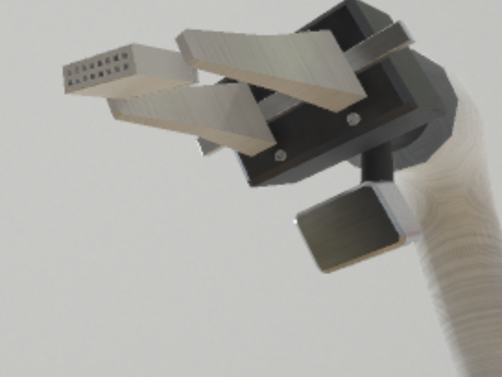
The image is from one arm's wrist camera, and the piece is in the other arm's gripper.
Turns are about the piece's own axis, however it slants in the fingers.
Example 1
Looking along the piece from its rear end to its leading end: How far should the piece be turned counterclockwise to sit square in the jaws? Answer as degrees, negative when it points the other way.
-19
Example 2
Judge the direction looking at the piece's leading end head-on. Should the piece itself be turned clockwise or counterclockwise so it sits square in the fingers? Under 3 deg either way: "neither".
counterclockwise
